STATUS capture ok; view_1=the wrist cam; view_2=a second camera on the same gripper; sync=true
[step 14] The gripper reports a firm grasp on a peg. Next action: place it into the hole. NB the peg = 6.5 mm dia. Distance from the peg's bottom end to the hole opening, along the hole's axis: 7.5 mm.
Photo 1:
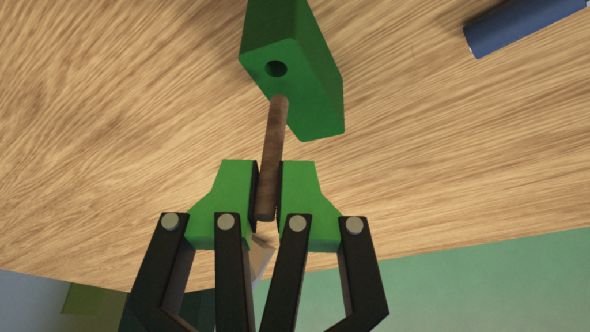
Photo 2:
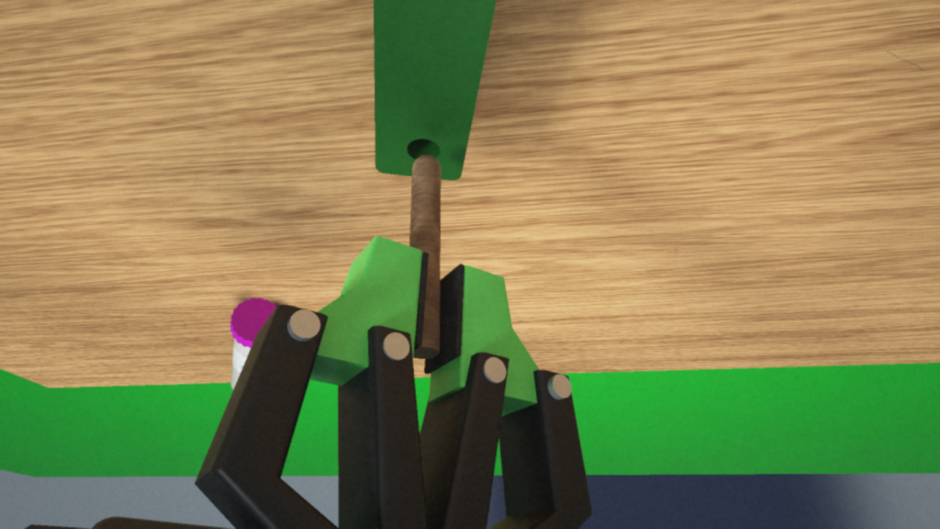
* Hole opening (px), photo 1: (275, 69)
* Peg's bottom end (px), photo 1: (280, 96)
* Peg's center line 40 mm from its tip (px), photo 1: (266, 198)
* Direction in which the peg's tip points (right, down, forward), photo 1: [0.08, -0.86, 0.50]
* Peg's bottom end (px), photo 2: (426, 158)
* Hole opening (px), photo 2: (423, 150)
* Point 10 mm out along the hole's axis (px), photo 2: (421, 183)
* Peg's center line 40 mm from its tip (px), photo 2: (423, 321)
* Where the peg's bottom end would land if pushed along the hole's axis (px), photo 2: (428, 133)
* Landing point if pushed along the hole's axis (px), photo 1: (281, 80)
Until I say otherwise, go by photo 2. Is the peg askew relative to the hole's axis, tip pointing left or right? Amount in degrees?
Left, 2°
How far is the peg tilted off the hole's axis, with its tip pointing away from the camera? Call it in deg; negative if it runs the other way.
-1
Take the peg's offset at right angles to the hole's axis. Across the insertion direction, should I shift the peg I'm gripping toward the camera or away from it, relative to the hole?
I should shift it away from the camera.
